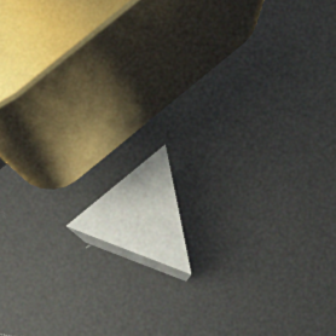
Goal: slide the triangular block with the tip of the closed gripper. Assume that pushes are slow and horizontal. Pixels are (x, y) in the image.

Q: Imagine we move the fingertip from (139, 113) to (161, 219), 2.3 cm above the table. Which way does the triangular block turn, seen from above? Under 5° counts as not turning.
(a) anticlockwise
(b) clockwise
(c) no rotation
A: b
